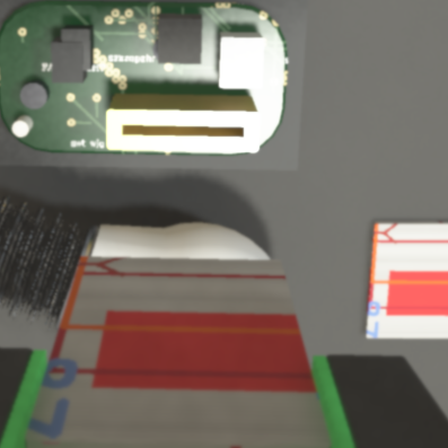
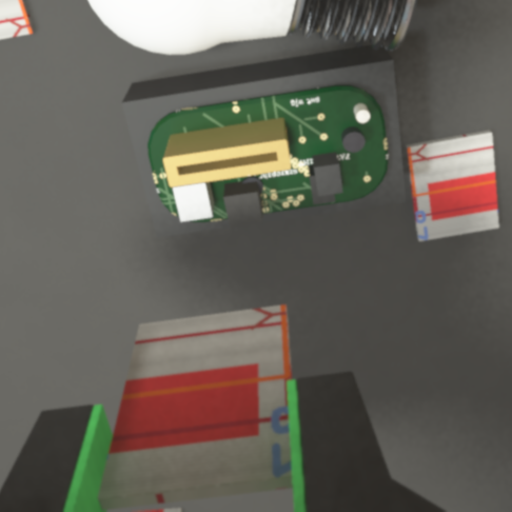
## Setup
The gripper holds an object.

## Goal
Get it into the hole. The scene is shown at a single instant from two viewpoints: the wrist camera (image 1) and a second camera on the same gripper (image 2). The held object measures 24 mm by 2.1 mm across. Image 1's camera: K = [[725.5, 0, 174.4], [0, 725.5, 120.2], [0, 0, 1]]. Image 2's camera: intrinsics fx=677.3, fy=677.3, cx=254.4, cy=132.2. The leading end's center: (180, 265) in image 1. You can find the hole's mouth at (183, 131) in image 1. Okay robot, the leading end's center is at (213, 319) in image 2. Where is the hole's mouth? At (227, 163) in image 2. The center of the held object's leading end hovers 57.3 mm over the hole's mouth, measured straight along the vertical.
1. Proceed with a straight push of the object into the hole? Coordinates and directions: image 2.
Yes. It's lined up and straight, so slide it straight in.
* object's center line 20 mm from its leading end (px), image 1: (179, 362)
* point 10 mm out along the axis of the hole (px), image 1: (182, 146)
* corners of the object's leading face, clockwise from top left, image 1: (81, 255), (280, 259), (279, 274), (81, 271)
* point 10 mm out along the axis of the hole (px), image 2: (225, 183)
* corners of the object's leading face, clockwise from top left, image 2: (139, 323), (285, 303), (287, 314), (142, 333)
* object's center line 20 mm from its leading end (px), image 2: (204, 415)
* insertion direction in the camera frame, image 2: [0.00, -0.40, 0.92]
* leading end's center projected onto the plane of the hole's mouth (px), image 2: (227, 163)
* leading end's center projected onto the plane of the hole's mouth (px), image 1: (183, 130)
